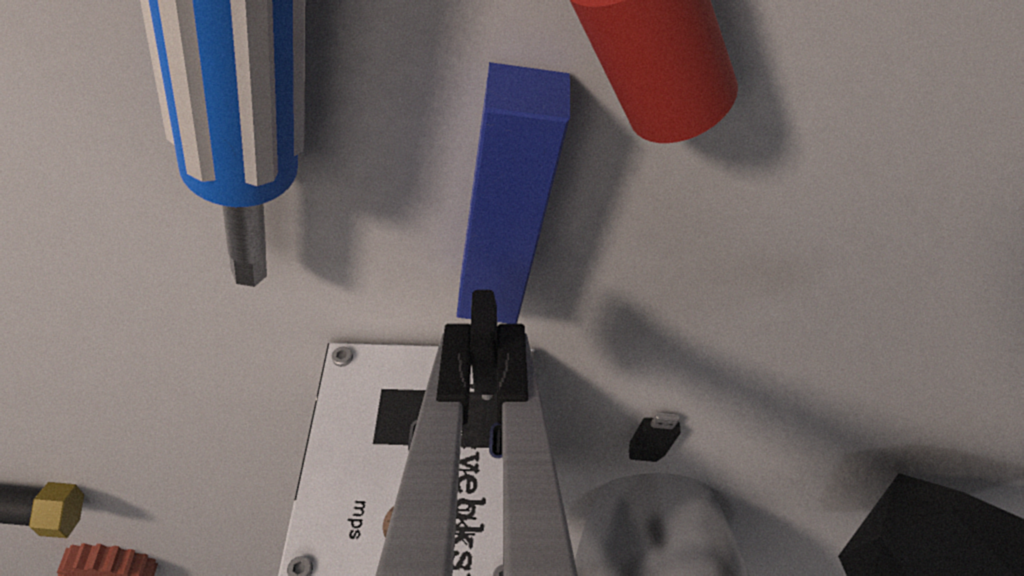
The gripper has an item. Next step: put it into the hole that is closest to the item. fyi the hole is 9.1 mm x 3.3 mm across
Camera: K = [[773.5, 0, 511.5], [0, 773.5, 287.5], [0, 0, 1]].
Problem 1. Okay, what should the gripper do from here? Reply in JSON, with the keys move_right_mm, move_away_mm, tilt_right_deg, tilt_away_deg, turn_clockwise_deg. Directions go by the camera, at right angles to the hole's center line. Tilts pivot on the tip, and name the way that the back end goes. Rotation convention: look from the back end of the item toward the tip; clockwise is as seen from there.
{"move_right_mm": 1.9, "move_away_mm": 0.1, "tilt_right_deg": 0, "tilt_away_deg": 1, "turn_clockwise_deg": 3}
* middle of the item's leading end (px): (487, 384)
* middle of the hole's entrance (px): (498, 440)
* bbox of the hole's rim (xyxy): [492, 425, 505, 455]
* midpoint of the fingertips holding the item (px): (484, 336)
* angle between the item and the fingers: 64 degrees
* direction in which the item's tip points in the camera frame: [0.00, 0.57, 0.82]
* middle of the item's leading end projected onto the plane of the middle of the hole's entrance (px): (491, 441)
